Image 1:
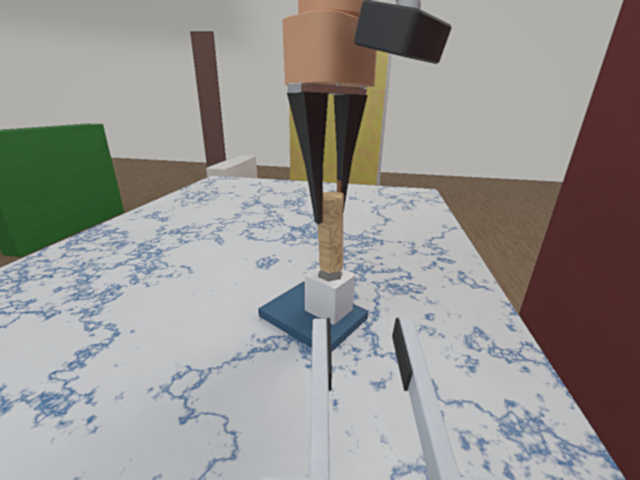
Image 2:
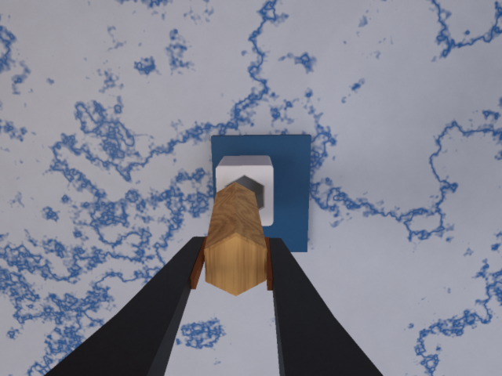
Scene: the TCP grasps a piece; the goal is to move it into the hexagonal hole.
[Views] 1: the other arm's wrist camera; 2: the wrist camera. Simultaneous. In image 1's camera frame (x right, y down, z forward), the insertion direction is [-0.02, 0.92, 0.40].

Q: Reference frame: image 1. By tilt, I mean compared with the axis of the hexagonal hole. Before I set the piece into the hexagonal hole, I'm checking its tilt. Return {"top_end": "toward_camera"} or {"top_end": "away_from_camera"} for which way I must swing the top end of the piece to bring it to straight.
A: {"top_end": "away_from_camera"}
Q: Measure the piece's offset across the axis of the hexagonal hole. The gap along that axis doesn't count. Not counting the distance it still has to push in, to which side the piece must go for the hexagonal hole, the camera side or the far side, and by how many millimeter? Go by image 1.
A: To the camera side, 5.9 mm.
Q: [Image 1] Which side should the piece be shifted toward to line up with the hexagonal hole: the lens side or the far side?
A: the lens side
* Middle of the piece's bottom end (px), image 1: (331,267)
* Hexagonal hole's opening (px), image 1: (330,274)
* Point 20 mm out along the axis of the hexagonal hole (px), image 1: (330,256)
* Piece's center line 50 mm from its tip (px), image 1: (330,221)
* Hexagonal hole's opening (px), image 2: (244,196)
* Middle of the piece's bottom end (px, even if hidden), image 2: (235,202)
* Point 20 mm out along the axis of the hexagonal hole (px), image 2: (243,206)
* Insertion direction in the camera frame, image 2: [0.01, -0.24, 0.97]
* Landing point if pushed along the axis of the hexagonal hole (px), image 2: (235,200)
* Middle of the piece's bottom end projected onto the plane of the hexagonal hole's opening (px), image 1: (331,271)
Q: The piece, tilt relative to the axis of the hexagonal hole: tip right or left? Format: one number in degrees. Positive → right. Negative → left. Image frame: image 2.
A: -4
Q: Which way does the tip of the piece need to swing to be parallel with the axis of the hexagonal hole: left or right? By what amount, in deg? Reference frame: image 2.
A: Right, 4°
